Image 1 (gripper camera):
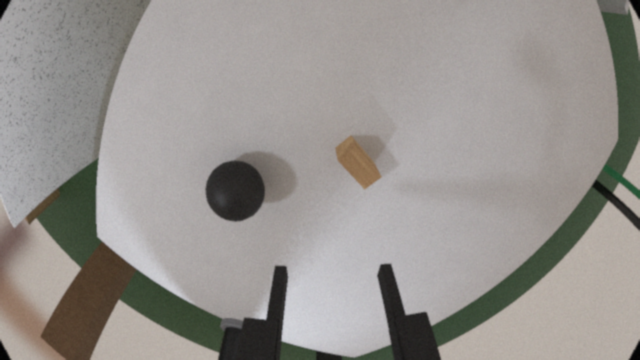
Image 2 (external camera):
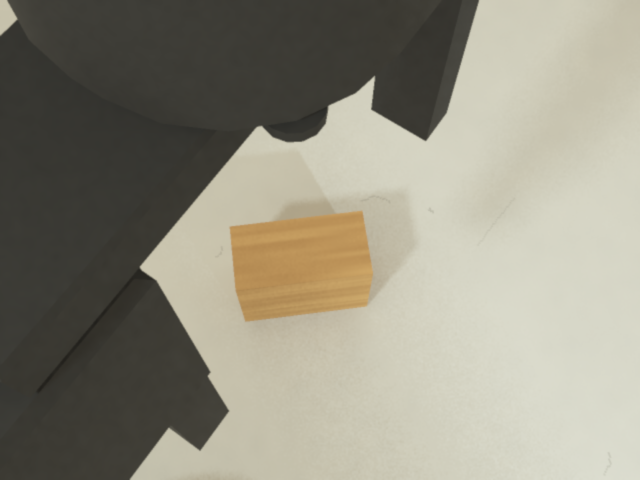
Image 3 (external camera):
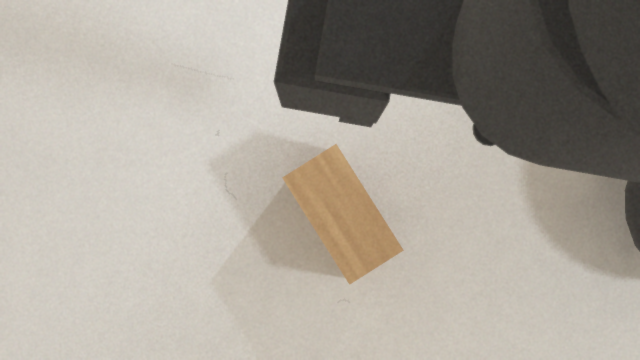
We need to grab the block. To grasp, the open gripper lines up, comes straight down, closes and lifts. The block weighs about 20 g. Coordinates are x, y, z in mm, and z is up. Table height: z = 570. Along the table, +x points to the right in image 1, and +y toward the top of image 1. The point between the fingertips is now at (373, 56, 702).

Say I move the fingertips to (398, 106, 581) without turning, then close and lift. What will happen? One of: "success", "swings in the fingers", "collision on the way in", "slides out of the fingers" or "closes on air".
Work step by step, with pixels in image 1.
Open fingertips: (322, 136) and (381, 138)
Their height above the table: 11 mm
Way in: clear.
The fingers overlap it by 23 mm from their tips.
They meet a corner or a slope.
That's too steep for friction to hold.
Answer: slides out of the fingers
